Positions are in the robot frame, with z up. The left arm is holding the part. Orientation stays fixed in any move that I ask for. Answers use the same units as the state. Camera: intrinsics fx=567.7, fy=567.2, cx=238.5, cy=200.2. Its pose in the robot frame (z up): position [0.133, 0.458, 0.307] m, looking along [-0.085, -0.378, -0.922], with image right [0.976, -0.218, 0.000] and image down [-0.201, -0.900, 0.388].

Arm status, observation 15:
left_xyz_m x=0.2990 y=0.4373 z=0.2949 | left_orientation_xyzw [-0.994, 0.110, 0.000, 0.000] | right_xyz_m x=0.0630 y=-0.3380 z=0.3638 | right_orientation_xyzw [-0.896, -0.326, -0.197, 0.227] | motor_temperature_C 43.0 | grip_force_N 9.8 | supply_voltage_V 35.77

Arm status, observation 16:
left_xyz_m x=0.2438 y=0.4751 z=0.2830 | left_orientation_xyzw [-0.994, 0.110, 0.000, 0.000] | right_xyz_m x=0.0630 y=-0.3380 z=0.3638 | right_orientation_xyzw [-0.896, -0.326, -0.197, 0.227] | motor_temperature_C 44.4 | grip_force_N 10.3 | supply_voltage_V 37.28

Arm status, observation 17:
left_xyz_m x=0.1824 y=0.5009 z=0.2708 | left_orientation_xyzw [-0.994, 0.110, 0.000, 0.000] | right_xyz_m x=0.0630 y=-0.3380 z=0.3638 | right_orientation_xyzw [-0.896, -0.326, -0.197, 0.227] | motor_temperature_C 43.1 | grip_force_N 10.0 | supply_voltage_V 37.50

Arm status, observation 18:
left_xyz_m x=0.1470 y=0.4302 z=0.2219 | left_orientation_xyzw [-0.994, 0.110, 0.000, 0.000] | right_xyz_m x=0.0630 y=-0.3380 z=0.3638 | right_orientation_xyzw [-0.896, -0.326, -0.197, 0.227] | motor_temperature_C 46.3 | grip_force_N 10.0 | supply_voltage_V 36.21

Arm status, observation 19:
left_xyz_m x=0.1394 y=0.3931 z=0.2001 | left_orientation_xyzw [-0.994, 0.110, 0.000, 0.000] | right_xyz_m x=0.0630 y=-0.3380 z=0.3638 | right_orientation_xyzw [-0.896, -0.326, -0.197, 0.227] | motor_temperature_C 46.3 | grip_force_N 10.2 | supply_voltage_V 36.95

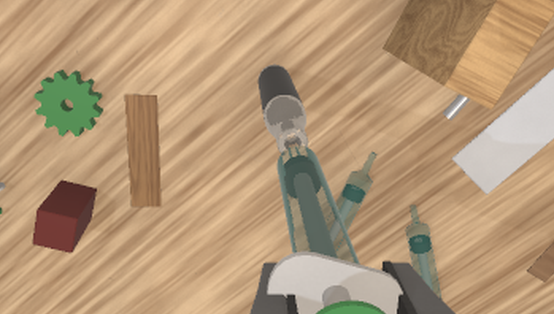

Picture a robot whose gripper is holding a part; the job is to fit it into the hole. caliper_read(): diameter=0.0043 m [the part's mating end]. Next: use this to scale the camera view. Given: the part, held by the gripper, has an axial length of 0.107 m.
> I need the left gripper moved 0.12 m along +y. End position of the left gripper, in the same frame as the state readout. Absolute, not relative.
x=0.1394 y=0.5131 z=0.2001
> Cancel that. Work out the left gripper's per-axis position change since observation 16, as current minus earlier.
x=-0.1044 y=-0.0820 z=-0.0829
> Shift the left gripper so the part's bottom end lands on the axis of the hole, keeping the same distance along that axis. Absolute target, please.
x=0.1398 y=0.3935 z=0.2001
